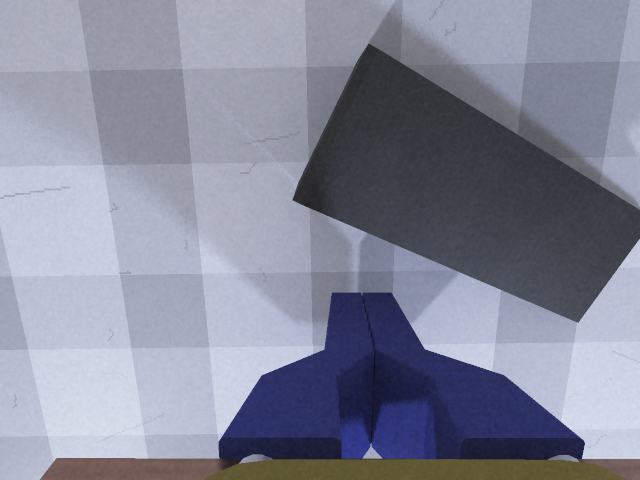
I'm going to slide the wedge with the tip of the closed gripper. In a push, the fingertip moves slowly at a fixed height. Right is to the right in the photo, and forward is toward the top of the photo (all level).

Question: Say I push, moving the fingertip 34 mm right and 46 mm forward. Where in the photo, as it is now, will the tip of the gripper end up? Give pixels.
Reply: [520, 143]

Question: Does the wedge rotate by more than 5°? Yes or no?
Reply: Yes
